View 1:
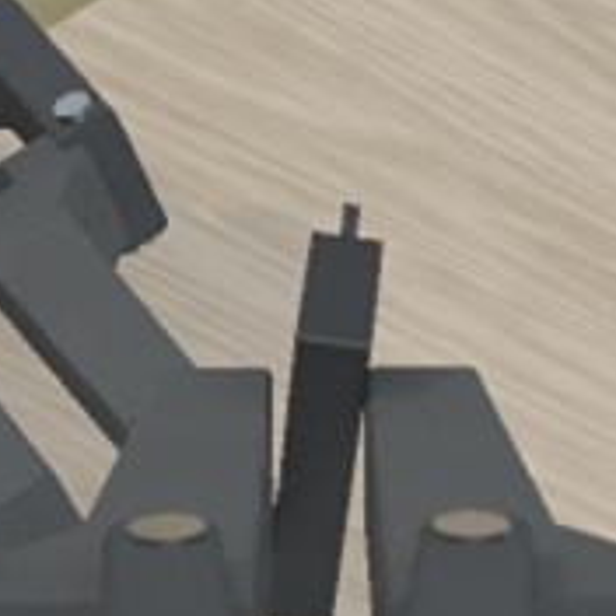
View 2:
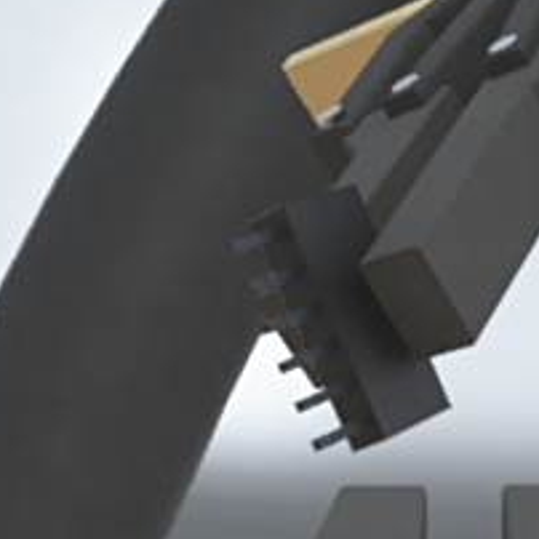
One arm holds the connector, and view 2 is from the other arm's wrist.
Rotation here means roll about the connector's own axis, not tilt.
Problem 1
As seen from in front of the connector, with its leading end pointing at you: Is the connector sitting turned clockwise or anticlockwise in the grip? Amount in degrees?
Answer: Anticlockwise, 6.0°
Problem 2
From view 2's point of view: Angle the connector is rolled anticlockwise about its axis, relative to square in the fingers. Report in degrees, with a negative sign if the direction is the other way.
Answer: 6.0
